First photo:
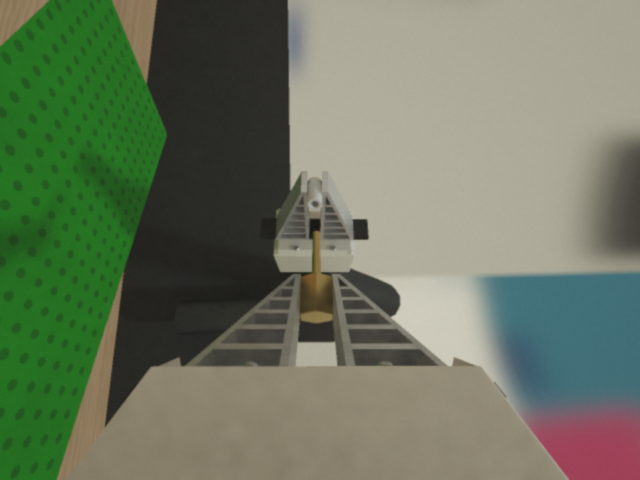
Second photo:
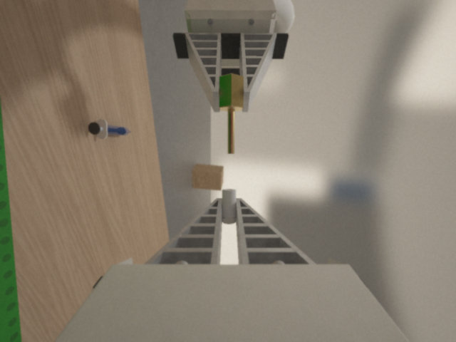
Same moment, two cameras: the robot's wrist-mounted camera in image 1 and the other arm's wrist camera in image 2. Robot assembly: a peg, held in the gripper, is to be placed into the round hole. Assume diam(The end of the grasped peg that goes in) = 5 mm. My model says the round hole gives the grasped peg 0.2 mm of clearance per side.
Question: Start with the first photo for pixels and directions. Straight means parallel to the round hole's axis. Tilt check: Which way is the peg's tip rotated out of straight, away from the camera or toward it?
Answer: The tip is rotated 5° toward the camera.
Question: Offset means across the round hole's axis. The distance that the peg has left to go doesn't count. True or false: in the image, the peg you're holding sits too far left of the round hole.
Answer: False
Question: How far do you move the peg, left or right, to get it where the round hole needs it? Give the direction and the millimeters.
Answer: 1.4 mm left
